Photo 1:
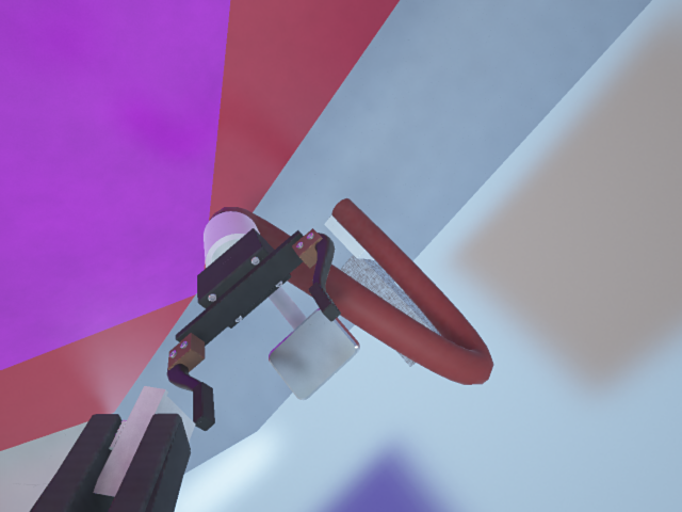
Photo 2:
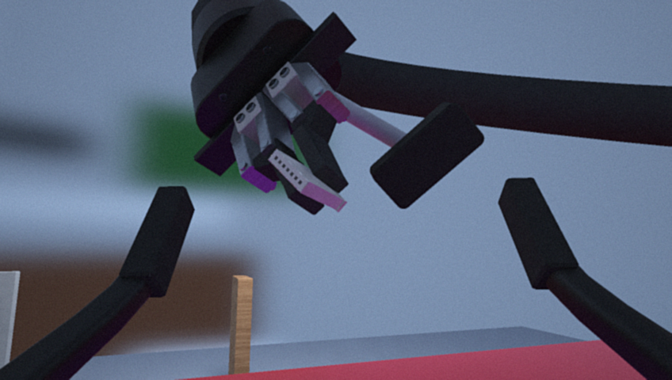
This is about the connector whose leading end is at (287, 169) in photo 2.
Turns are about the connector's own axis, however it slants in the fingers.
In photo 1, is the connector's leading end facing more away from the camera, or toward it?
away
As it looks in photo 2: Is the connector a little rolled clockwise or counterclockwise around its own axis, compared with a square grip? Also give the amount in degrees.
counterclockwise, 9 degrees
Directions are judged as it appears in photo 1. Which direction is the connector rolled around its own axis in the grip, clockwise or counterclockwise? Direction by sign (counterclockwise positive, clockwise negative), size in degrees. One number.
-9
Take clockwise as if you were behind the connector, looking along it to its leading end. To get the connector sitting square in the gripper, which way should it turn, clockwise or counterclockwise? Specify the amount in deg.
counterclockwise, 9 degrees
